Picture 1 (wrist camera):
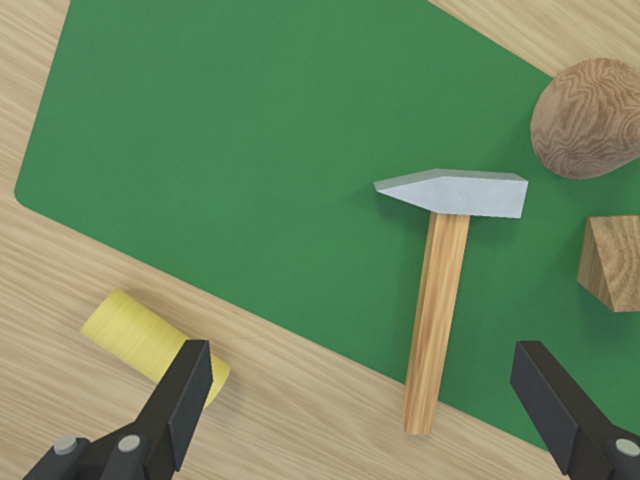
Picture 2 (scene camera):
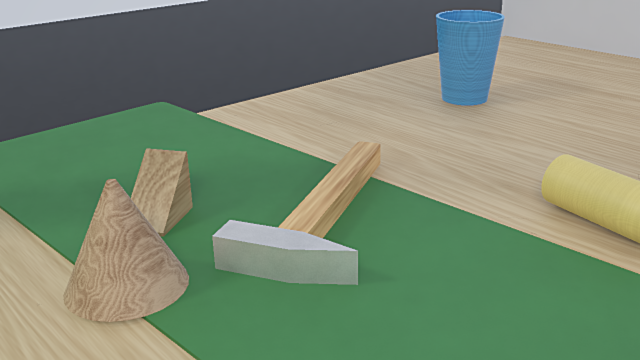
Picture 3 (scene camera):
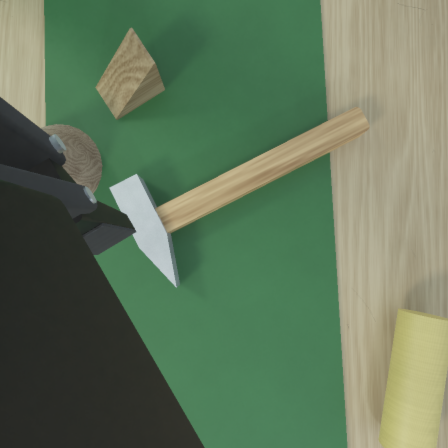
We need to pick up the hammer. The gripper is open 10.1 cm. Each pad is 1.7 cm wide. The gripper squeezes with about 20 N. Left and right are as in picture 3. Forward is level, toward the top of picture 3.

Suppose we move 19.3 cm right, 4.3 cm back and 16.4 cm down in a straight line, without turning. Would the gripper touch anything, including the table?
No
